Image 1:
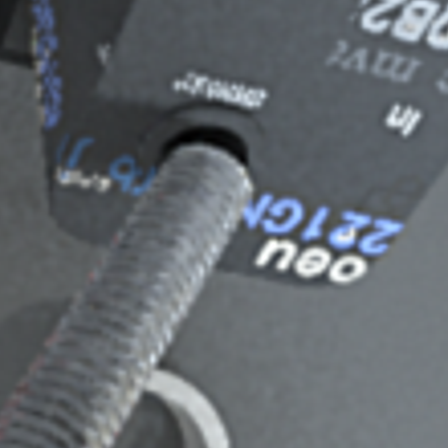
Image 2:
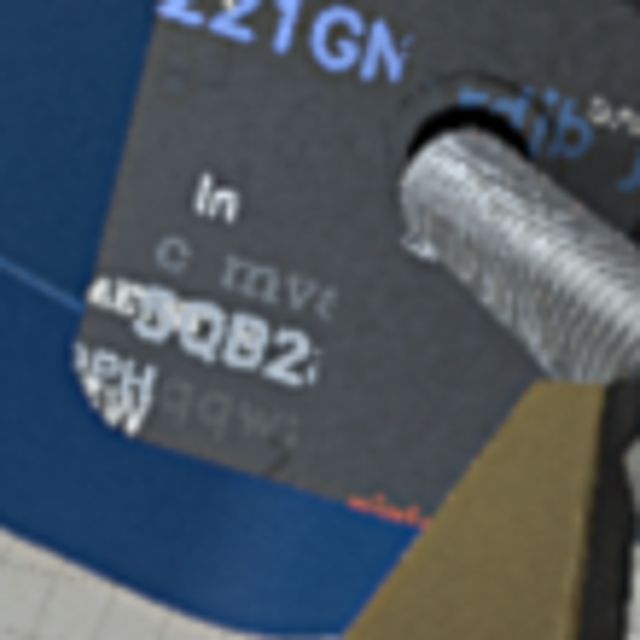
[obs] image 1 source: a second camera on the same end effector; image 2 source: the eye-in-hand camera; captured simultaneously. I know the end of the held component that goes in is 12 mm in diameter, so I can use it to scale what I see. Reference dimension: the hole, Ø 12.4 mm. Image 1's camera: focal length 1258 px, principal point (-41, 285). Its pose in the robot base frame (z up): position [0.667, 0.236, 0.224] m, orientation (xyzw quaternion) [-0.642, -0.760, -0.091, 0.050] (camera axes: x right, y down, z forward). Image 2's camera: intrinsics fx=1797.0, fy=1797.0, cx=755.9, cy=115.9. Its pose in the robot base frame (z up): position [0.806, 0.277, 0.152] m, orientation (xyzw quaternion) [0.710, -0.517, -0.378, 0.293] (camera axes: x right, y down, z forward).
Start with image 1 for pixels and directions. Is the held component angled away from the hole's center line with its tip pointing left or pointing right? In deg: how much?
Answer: right, 27°
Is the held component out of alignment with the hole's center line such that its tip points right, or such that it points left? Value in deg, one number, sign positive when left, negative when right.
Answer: -27
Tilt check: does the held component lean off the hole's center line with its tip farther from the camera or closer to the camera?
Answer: farther
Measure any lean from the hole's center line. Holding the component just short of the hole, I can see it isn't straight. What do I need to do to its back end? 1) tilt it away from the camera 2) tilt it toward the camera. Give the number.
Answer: 1
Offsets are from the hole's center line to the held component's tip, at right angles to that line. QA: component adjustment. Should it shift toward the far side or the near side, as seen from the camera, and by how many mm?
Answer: Far side, 1.0 mm
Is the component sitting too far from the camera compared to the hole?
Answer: No
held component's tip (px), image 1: (207, 181)
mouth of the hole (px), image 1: (201, 161)
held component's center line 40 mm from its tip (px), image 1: (77, 393)
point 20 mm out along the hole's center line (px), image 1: (225, 268)
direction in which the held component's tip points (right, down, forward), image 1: [0.48, -0.63, 0.62]
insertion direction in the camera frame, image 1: [-0.01, -0.71, 0.70]
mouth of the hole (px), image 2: (470, 164)
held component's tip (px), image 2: (460, 189)
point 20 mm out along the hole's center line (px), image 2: (426, 230)
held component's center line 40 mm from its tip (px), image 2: (626, 339)
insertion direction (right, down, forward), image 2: [0.03, -0.26, 0.97]
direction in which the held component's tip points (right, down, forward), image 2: [-0.45, -0.25, 0.86]
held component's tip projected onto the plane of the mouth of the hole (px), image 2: (470, 174)
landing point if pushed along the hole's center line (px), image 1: (202, 155)
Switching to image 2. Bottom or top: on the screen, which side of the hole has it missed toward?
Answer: bottom
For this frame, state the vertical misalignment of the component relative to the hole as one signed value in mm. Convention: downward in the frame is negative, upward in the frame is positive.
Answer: -1.0 mm
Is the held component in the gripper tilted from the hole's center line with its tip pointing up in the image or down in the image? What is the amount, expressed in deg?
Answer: up, 1°
